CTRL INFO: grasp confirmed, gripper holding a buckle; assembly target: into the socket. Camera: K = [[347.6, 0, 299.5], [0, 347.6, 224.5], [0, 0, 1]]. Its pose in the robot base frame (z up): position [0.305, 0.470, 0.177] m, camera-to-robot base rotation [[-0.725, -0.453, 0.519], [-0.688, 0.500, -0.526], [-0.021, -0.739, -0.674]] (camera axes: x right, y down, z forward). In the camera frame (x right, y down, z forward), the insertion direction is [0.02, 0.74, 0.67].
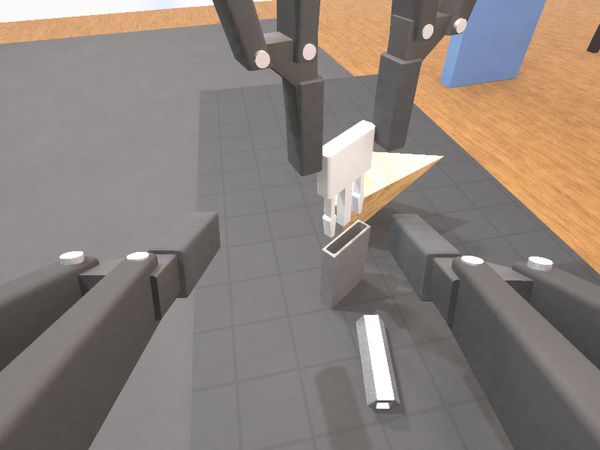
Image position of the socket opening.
[347, 237]

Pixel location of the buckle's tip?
[343, 222]

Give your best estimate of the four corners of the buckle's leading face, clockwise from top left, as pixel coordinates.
[323, 233], [354, 207], [361, 211], [331, 238]

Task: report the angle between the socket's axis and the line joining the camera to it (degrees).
46

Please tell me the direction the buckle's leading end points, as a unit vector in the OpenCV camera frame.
[0.06, 0.71, 0.70]

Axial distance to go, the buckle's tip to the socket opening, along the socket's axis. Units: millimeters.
10.8 mm

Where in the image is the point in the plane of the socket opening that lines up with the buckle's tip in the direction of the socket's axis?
[342, 237]

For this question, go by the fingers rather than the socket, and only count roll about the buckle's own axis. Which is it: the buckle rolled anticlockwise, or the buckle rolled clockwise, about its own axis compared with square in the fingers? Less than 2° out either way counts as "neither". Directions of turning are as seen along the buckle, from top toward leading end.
anticlockwise

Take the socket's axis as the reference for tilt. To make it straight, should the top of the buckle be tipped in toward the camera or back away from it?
It should be tipped 2 degrees back away from the camera.

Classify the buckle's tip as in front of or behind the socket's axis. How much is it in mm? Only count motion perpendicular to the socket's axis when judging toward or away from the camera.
0.5 mm in front

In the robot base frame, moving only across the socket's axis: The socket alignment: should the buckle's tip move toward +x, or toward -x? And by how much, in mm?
1.8 mm -x

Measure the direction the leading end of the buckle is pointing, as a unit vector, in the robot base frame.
[0.00, -0.05, -1.00]

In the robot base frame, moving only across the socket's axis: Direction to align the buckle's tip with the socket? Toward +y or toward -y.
-y

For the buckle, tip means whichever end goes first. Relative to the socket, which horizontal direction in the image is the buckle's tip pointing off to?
Right

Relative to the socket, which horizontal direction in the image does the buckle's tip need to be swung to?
Left

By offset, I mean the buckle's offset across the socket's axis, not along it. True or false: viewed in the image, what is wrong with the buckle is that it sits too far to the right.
False

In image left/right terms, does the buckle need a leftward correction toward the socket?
No

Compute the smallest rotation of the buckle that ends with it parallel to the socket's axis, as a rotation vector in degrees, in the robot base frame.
[3, 0, 0]

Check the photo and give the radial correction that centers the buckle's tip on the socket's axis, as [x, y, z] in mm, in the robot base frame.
[-1.8, -1.9, 0.0]
